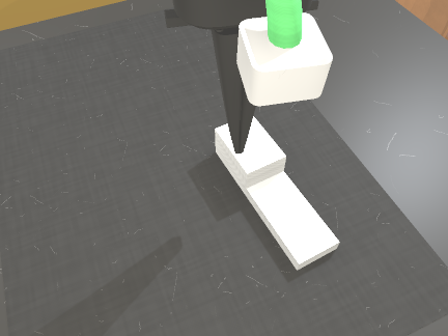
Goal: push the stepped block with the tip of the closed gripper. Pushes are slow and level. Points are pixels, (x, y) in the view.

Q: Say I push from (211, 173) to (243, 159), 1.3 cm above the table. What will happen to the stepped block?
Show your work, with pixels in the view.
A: In the view, it goes mostly right.
The center of mass is at (261, 173).
The push's line passes above the center of mass.
Pushing right, above the center of mass, turns it clockwise.
Answer: It slides, and turns clockwise by about 15° (seen from above).
